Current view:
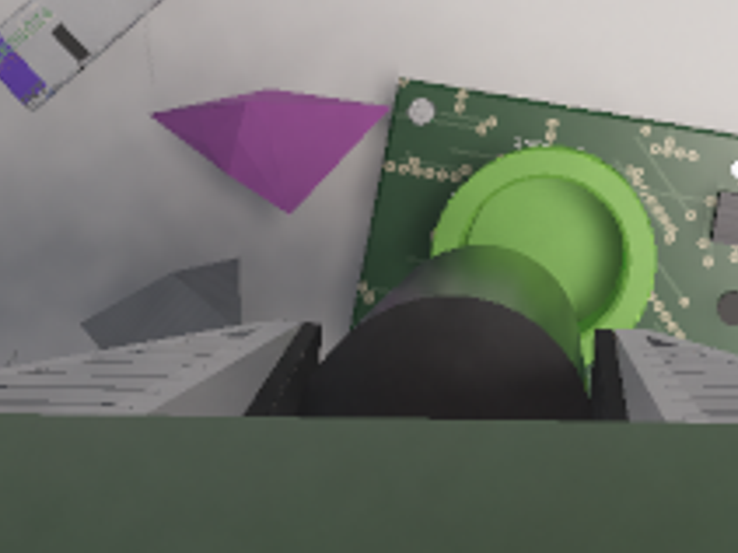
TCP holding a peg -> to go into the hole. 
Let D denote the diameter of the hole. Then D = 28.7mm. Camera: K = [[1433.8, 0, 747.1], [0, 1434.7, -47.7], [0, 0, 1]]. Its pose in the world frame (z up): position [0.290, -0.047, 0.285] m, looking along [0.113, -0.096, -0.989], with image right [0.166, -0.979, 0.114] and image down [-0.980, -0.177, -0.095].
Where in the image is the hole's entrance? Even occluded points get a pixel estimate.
(543, 261)
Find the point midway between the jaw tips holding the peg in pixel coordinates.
(456, 396)
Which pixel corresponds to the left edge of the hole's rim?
(460, 262)
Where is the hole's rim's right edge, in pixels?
(625, 260)
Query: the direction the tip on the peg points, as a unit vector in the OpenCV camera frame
[-0.14, 0.13, 0.98]
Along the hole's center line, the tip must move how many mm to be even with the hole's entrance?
Unclear from nearly end-on: about 66 to 92 mm. A side view would help.
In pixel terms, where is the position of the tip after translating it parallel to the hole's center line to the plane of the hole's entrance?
(508, 271)
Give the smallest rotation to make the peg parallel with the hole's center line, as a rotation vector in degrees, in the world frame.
[-1, -2, 0]
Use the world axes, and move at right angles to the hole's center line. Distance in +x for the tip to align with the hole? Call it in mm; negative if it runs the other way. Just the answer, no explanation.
2.7
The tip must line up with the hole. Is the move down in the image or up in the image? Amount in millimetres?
up, 1.7 mm
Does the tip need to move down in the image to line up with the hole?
no
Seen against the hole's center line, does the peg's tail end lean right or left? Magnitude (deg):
right, 1°
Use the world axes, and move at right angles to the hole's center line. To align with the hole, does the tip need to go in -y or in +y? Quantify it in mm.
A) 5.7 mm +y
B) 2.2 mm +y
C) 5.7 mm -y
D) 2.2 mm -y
C
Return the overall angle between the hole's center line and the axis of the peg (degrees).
2°
